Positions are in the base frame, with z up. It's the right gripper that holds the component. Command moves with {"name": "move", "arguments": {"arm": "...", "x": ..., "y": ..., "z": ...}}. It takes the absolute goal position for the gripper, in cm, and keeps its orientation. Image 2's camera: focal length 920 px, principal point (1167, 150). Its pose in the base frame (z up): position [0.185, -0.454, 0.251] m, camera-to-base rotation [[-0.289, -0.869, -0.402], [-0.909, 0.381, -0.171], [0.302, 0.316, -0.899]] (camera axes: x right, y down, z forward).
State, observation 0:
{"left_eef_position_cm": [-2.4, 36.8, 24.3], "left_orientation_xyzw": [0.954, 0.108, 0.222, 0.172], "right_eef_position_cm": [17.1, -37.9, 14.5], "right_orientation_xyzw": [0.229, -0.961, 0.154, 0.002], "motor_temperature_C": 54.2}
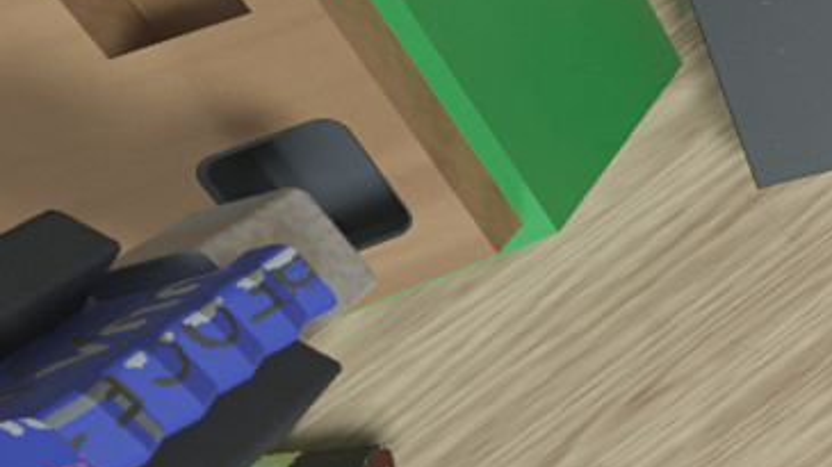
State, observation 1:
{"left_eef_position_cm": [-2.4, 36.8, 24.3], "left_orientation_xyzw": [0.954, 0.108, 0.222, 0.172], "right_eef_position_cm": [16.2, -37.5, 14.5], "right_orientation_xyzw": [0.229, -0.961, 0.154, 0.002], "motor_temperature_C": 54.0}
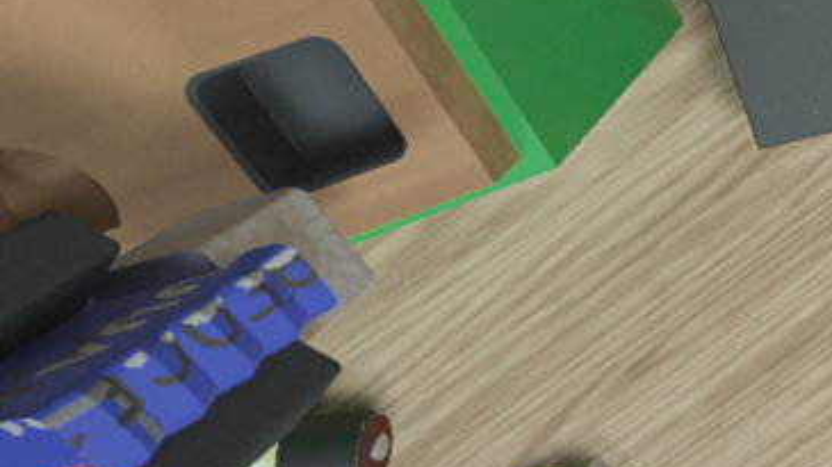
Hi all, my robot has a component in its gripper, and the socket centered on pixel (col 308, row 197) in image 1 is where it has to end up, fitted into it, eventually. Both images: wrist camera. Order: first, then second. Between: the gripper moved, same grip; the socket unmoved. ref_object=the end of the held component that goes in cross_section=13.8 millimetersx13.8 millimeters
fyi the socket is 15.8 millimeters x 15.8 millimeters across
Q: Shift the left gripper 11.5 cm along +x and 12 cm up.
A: {"name": "move", "arguments": {"arm": "left", "x": 9.1, "y": 36.8, "z": 36.3}}
